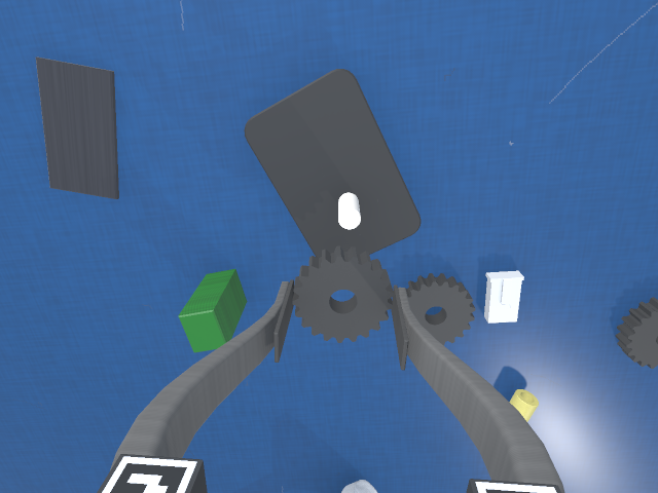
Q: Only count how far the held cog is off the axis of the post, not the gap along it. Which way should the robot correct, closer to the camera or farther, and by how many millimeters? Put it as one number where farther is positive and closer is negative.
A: -29.6 mm
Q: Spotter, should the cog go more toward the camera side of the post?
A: Yes
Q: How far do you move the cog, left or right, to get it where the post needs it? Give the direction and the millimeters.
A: 3.6 mm right
